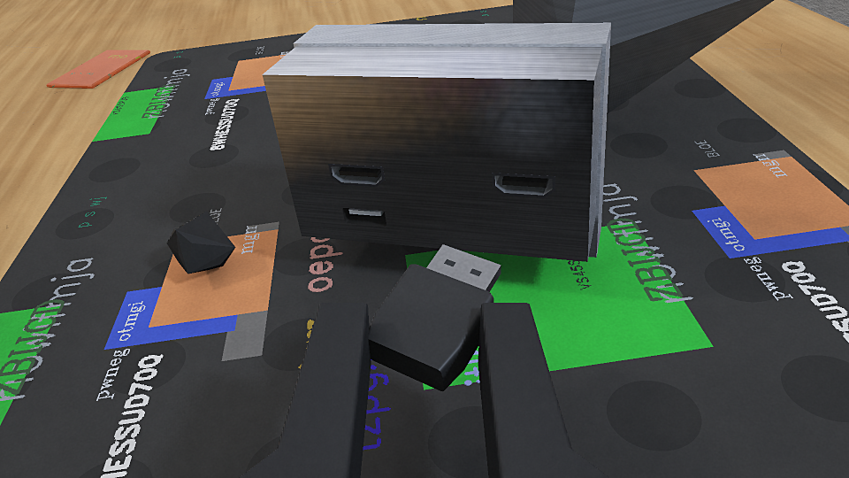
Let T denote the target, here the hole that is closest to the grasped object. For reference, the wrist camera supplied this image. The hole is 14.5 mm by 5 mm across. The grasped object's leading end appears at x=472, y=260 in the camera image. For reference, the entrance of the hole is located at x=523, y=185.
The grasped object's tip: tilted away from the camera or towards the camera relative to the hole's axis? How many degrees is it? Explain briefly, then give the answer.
Tip at x=472, y=260
20 mm back along its center line: x=427, y=329
If it were straight, that would be at x=448, y=321
The difference has a component of 18.7 px away from the camera
At about 3.56 px/mm, that's 18.7 / 3.56 = 5.3 mm
Its back end leans asin(5.3 / 20) = 15° that way, so its tip points towards the camera
So: Towards, 15°
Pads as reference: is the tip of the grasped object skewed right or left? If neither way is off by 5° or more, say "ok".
Right
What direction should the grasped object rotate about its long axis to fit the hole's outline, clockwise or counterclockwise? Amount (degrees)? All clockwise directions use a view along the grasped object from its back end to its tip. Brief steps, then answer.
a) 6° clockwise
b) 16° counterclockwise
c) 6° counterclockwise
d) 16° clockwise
Across its tip, its midline runs from x=444, y=250 to x=501, y=271
Matched to the hole, that would run from x=444, y=252 to x=501, y=269
So it's rolled about 6° clockwise
So: c
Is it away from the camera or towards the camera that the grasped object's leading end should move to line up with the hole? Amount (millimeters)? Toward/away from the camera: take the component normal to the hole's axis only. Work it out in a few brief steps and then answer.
Tip at x=472, y=260, hole at x=523, y=185
Gap along the axis ≈ 32.9 mm
Pushed straight in, it lands at x=502, y=183
Its miss has a component of 5.4 px away from the camera
Scale that way ≈ 3.36 px/mm
Offset = 5.4 / 3.36 = 1.6 mm
So: Towards, 1.6 mm
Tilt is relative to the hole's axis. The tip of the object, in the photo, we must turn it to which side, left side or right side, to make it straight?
left
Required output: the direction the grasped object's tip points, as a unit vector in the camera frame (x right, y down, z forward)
[0.49, -0.67, 0.55]
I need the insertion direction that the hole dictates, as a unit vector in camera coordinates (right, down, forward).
[0.29, -0.57, 0.77]
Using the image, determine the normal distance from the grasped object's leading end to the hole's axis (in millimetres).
5.3 mm
